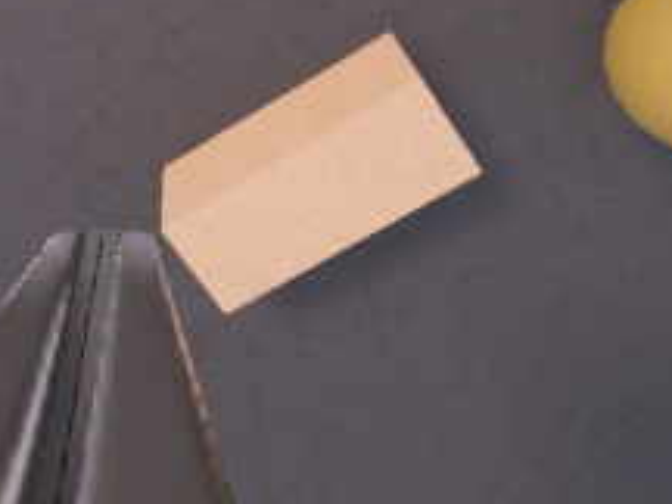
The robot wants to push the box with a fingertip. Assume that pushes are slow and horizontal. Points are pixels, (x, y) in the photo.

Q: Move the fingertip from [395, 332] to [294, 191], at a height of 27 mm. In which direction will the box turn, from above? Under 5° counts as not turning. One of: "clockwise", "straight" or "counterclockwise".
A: clockwise
